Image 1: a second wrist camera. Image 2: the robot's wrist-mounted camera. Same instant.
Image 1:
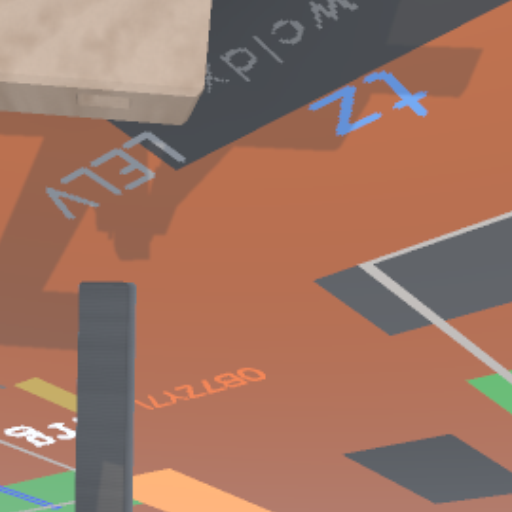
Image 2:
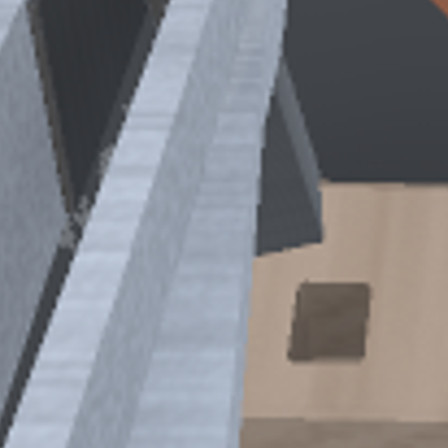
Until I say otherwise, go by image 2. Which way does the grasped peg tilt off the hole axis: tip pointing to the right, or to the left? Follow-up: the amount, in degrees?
4.1° right
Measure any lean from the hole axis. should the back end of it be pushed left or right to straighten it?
right
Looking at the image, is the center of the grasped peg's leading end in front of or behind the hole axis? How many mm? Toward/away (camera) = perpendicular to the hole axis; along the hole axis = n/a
1 mm behind
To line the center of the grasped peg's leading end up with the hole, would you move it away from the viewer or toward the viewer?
toward
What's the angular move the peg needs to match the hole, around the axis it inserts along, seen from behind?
12.2 degrees clockwise
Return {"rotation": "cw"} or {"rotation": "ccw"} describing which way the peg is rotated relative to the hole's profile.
{"rotation": "ccw"}
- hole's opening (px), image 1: [103, 101]
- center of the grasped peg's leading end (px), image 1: [108, 281]
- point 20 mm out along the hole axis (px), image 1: [93, 225]
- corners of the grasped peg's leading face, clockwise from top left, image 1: [82, 281], [125, 282], [133, 282], [92, 281]
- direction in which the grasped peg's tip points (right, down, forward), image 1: [0.02, -1.00, 0.04]
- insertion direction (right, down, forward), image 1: [0.09, -1.00, 0.02]
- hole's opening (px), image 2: [330, 322]
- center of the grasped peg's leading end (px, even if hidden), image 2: [285, 214]
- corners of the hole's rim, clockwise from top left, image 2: [298, 281], [372, 283], [363, 364], [286, 362]
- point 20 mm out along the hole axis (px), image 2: [320, 252]
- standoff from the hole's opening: 29 mm
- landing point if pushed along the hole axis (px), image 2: [303, 317]
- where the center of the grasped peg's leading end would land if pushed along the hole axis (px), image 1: [123, 103]
